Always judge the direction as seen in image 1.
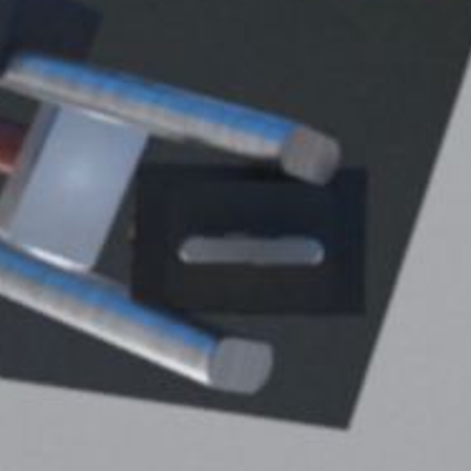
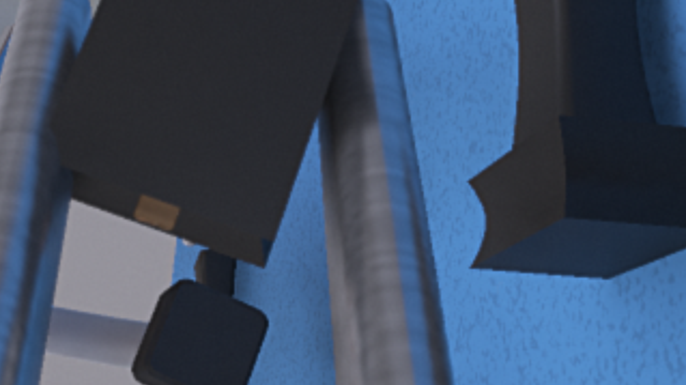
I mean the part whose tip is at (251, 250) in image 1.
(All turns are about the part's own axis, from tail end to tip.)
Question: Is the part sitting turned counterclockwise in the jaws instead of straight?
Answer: yes

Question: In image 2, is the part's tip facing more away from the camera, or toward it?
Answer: away

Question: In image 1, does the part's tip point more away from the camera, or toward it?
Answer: toward
